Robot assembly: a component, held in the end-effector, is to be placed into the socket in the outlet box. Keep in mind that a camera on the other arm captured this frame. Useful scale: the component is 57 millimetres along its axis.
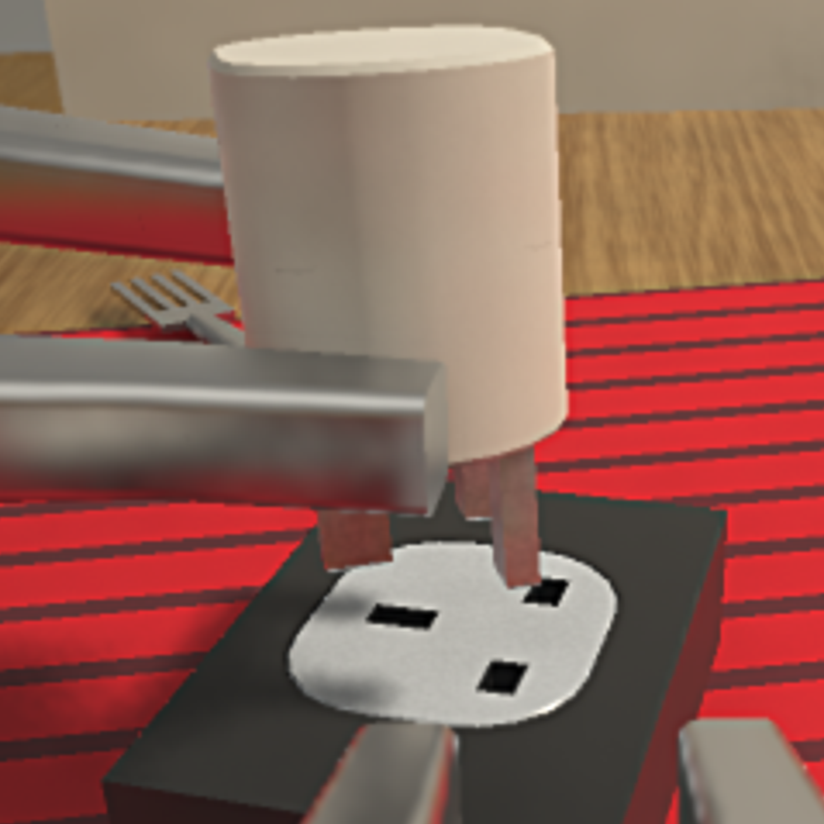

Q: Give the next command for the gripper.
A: Swing the component's back end 5 deg to the near side, pivoting on its lower end. Turn it 29 deg clockwise, as seen from its back end. Shift the component 4 mm right and 10 mm to the far side. Then guide it straight in.

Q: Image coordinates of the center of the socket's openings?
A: [456, 623]

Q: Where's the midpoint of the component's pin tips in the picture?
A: [419, 554]

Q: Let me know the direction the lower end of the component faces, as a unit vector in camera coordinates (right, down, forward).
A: [0.05, 0.89, 0.45]

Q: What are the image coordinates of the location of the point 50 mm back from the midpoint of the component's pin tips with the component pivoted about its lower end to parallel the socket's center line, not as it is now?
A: [391, 124]

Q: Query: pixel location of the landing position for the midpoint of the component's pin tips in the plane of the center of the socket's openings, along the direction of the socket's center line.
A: [426, 664]
